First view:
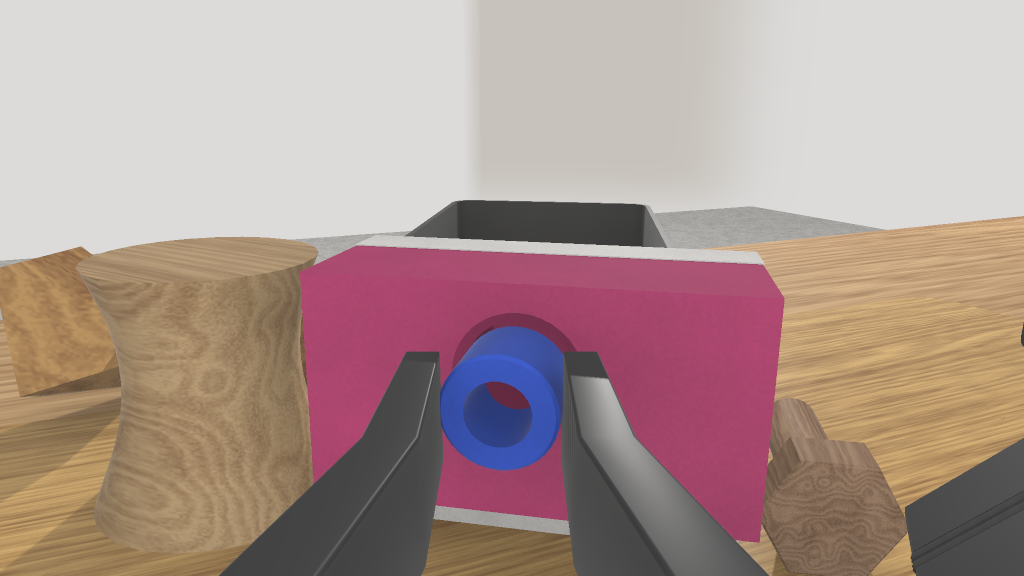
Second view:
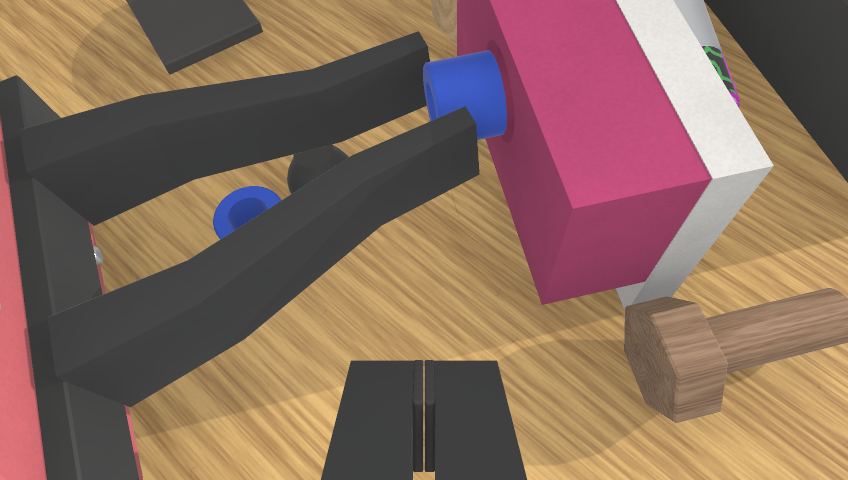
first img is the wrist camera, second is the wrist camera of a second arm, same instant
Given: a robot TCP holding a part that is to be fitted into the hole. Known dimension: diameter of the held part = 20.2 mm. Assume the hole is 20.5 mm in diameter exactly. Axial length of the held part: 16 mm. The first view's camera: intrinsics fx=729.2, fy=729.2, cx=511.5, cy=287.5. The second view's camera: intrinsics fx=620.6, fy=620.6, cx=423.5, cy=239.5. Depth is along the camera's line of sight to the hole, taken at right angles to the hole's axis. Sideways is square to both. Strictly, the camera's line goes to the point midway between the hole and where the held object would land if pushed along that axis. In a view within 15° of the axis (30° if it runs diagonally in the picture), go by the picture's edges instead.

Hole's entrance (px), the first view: [516, 377]
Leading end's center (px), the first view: [515, 379]
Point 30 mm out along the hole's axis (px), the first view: [477, 452]
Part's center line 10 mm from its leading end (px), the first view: [504, 401]
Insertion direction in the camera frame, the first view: [0.19, -0.24, 0.95]
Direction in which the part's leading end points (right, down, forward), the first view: [0.19, -0.24, 0.95]
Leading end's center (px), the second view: [494, 93]
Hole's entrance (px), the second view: [499, 92]
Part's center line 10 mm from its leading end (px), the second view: [454, 101]
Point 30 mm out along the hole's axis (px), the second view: [376, 117]
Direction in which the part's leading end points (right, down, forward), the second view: [0.98, -0.21, 0.06]
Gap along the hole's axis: 1.1 mm
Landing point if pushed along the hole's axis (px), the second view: [499, 92]
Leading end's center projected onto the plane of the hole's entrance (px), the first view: [516, 377]
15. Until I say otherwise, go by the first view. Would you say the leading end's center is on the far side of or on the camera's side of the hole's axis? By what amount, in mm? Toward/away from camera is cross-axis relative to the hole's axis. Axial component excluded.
0.0 mm
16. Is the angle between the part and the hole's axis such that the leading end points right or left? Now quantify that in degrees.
0.1° left
